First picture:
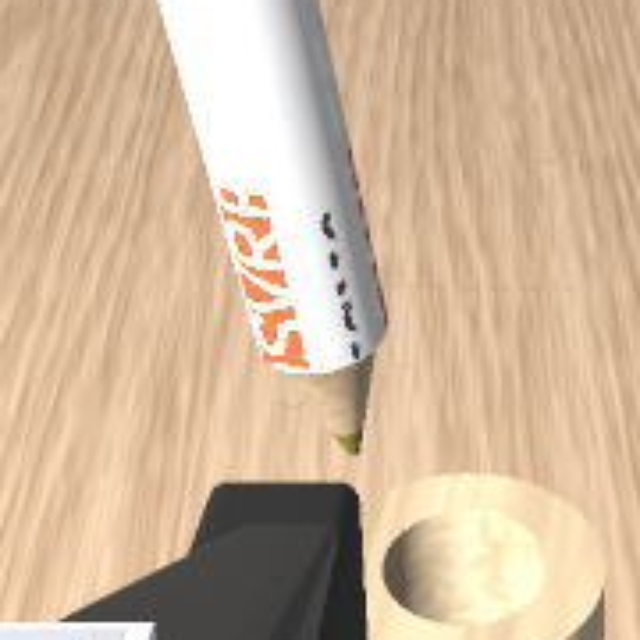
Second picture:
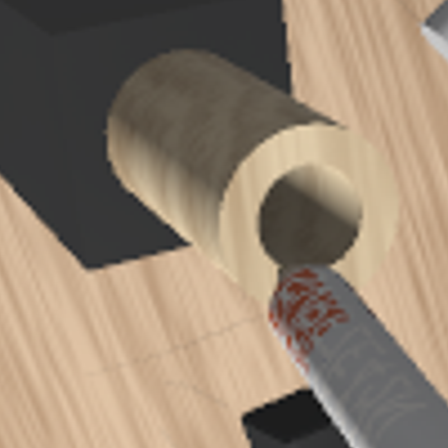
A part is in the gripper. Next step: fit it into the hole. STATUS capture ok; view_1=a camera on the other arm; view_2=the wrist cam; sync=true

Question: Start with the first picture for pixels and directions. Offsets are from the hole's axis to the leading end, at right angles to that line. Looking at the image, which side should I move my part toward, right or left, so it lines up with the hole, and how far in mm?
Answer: Right, 7.6 mm
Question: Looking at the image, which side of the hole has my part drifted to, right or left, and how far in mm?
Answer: Left, 7.6 mm
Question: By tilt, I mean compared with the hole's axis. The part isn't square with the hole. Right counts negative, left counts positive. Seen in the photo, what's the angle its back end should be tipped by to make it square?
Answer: -6.4°
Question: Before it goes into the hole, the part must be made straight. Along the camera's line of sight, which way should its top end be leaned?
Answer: Away from the camera
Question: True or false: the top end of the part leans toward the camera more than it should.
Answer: True
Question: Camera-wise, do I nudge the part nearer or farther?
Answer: nearer
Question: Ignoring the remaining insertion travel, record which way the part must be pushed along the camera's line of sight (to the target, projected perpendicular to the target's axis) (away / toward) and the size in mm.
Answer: Toward, 1.0 mm
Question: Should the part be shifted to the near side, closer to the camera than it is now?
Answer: Yes
